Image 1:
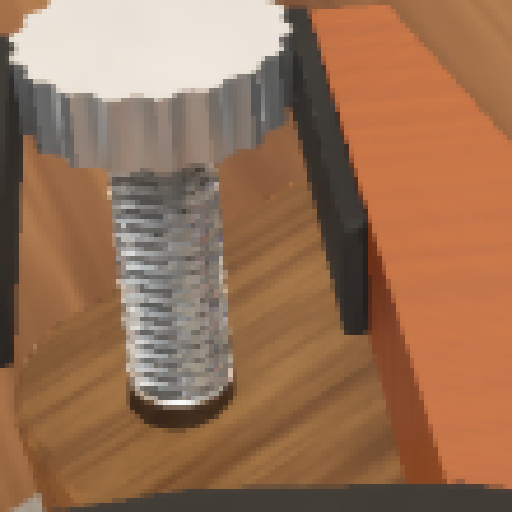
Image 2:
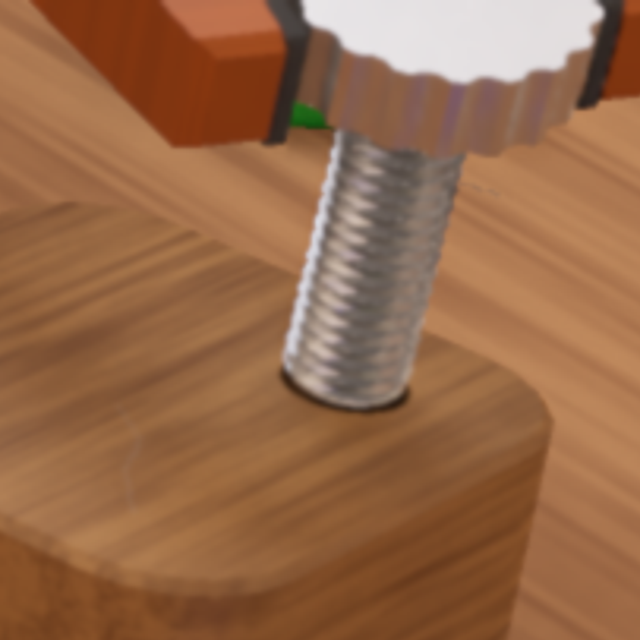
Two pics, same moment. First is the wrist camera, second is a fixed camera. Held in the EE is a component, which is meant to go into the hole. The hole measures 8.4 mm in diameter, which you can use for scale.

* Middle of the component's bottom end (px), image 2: (346, 370)
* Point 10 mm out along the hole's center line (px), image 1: (162, 296)
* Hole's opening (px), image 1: (181, 386)
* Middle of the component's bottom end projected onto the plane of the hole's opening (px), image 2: (343, 383)
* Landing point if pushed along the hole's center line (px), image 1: (182, 385)

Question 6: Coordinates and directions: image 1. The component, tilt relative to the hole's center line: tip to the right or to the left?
Left

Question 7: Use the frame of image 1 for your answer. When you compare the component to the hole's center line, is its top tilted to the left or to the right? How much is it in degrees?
6 degrees right

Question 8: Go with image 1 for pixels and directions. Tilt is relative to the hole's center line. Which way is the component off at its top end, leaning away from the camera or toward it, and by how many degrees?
Away from the camera, 12°

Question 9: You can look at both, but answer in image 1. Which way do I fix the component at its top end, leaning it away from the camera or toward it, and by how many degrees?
Toward the camera, 12°
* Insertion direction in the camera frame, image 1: [0.15, 0.75, 0.64]
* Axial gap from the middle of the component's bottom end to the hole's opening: 0.9 mm
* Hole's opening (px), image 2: (345, 383)
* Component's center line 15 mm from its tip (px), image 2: (393, 177)
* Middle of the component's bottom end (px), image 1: (181, 377)
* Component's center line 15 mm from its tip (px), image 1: (165, 209)

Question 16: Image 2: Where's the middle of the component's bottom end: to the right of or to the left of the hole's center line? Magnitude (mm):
0.1 mm left
